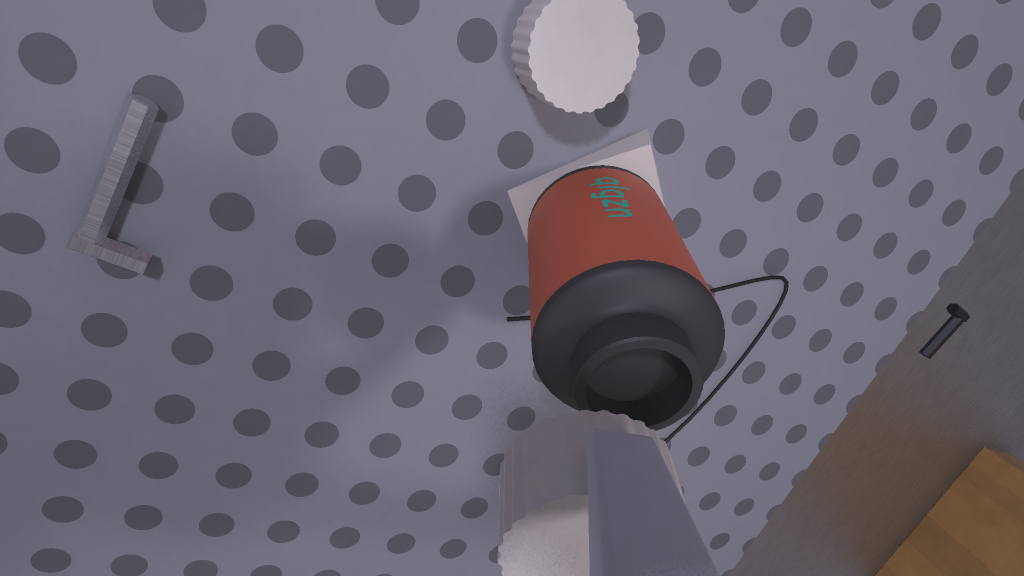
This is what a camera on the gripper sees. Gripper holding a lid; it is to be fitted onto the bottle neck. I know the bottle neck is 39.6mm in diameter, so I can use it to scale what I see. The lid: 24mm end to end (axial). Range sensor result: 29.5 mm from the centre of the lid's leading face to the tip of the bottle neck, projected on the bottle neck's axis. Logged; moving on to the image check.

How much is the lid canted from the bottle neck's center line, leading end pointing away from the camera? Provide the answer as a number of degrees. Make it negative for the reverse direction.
0.1
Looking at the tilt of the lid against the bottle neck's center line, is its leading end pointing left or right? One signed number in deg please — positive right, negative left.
0.0
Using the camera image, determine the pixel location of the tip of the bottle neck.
[638, 390]
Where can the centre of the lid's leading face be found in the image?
[585, 472]
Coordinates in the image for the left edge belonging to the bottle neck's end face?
[577, 400]
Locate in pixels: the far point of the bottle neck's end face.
[645, 433]
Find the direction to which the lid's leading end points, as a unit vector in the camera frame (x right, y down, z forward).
[0.01, -0.53, 0.85]
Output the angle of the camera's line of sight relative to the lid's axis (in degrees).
50.0 degrees
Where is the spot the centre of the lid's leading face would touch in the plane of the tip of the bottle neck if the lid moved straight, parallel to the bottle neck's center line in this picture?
[575, 395]
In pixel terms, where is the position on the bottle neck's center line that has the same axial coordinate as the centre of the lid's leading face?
[659, 466]
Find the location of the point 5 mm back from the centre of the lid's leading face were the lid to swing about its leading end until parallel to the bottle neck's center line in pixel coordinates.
[587, 488]
